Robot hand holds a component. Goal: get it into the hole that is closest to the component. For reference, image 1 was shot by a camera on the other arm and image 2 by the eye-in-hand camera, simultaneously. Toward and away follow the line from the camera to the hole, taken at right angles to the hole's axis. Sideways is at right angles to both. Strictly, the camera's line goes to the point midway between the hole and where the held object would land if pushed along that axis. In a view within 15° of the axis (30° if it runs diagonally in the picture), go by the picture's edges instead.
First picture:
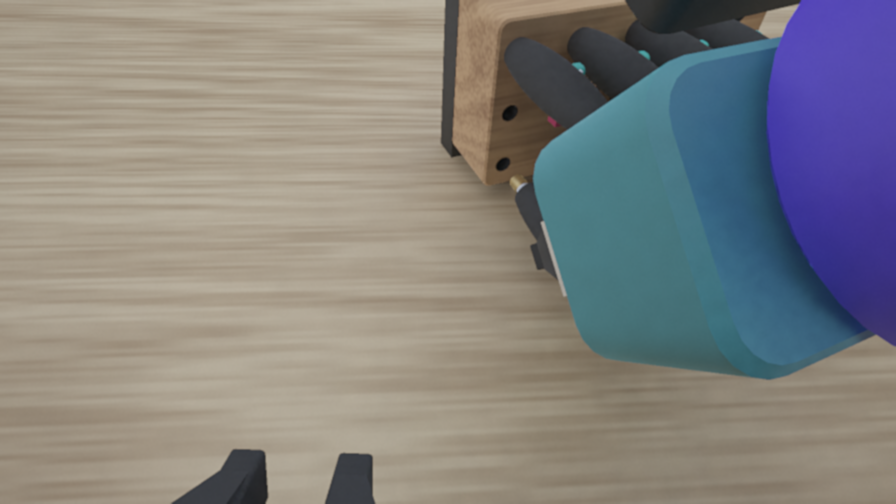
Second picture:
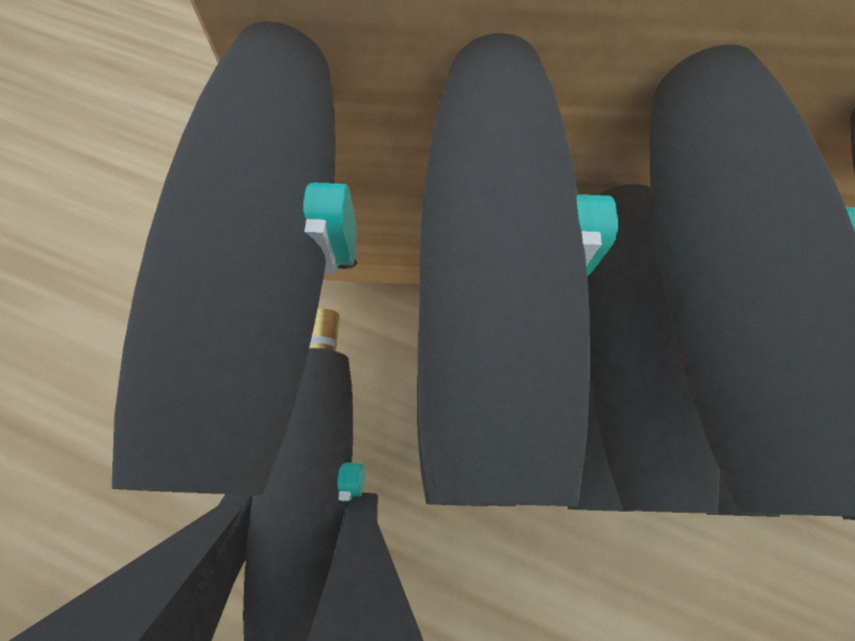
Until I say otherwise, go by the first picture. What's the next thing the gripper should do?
Move the component 3 mm farther from the camera. Then push it straight in.
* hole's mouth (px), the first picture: (503, 164)
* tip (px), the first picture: (516, 180)
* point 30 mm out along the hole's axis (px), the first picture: (536, 205)
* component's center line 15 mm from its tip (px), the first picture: (533, 201)
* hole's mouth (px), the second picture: (341, 261)
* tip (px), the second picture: (325, 313)
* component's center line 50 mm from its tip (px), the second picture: (292, 569)
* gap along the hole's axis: 15 mm
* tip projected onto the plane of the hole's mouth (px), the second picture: (333, 256)
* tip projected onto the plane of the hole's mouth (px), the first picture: (500, 161)
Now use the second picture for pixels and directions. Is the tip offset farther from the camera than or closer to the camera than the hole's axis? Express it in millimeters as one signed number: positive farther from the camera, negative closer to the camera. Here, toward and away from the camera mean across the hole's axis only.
-2
